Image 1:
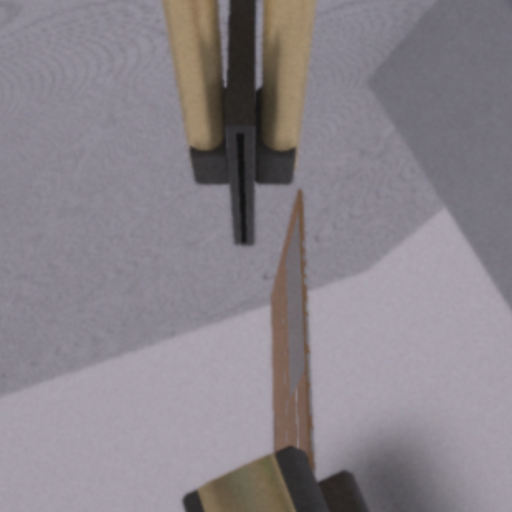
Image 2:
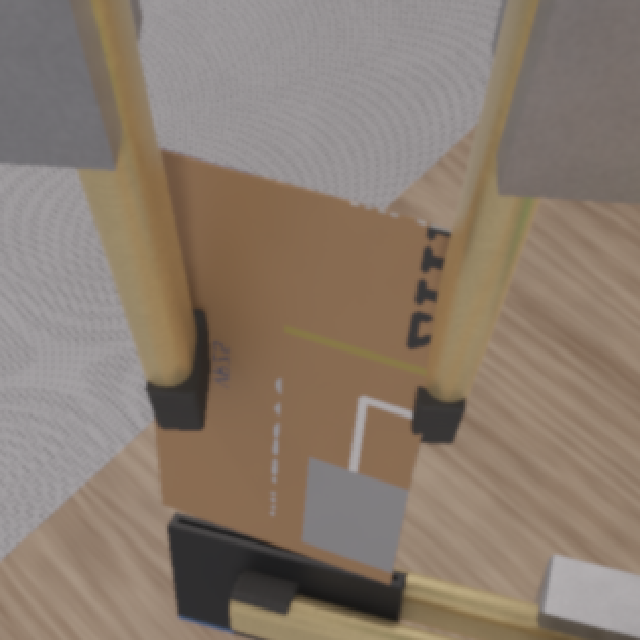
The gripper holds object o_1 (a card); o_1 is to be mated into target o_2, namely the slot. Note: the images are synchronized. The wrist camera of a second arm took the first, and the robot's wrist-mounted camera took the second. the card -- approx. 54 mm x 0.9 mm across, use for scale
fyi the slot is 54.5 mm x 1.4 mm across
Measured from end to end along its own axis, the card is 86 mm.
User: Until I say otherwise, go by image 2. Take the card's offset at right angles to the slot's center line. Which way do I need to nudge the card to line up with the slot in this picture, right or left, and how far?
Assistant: Right, 3 mm

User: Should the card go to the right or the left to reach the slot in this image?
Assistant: The right

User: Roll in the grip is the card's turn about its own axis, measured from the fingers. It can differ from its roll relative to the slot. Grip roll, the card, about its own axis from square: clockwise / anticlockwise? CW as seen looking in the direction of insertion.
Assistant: Clockwise

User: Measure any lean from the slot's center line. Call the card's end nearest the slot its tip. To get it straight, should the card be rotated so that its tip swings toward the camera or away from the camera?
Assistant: Toward the camera

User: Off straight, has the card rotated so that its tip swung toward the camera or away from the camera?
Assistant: Away from the camera

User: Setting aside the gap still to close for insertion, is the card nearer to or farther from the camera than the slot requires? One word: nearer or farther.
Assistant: nearer

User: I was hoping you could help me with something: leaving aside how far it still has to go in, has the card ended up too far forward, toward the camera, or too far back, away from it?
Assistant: forward

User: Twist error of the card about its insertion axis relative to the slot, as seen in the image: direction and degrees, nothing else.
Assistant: clockwise 4°

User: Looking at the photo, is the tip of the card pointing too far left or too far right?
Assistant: It's pointing too far left.
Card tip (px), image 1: (284, 250)
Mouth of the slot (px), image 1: (242, 197)
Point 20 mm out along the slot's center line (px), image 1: (240, 290)
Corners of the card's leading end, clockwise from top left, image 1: (296, 192), (301, 192), (275, 292), (271, 292)
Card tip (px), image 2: (273, 542)
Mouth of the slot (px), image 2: (285, 548)
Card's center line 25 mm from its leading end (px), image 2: (278, 464)
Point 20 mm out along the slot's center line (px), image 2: (286, 489)
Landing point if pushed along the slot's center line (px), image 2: (273, 576)
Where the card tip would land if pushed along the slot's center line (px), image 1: (283, 197)

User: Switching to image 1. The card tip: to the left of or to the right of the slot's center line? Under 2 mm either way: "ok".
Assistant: Right

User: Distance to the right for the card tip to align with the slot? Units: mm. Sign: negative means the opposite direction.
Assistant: -9
